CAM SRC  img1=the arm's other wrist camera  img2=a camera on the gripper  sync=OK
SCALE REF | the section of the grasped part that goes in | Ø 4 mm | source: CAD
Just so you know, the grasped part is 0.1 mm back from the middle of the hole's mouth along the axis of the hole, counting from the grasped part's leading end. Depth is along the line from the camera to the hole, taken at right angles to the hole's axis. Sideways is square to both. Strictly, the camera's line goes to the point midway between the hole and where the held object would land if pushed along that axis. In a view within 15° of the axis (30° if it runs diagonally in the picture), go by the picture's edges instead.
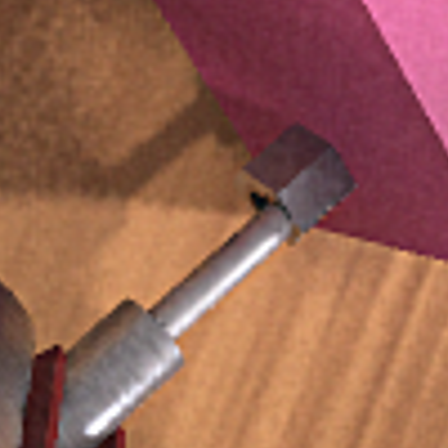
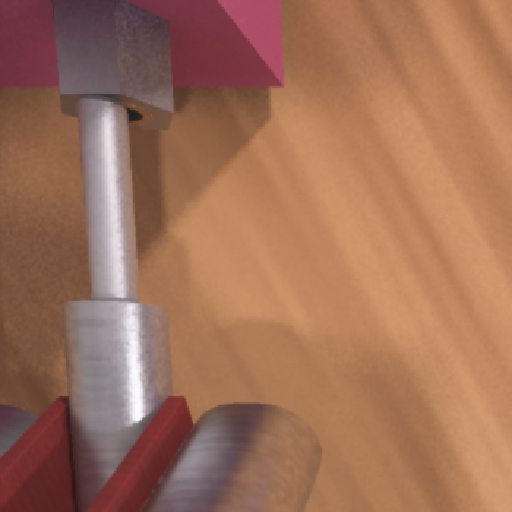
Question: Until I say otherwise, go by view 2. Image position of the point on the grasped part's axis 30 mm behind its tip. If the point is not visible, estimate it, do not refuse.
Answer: (125, 436)
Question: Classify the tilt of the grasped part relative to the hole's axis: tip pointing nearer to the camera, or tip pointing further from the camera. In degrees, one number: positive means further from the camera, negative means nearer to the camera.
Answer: 0
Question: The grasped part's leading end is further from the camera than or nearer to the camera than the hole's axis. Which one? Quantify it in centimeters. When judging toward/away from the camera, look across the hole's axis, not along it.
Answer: Nearer, 0.3 cm
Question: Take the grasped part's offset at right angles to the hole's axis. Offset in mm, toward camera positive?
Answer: 3 mm
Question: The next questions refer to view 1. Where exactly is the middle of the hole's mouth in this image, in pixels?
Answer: (266, 208)
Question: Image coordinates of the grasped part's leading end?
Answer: (283, 215)
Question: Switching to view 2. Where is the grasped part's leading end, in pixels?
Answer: (101, 101)
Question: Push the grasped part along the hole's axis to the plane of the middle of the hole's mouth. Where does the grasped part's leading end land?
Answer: (101, 99)
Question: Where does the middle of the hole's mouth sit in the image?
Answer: (117, 112)
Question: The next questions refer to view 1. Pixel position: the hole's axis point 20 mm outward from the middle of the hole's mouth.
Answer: (125, 334)
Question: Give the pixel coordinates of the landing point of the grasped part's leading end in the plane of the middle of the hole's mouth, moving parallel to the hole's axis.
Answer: (284, 215)
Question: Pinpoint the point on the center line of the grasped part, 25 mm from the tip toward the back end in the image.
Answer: (101, 379)
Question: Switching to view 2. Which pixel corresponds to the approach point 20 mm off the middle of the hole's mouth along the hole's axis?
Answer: (132, 330)
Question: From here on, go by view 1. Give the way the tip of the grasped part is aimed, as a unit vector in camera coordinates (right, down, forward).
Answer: [0.74, -0.62, 0.27]
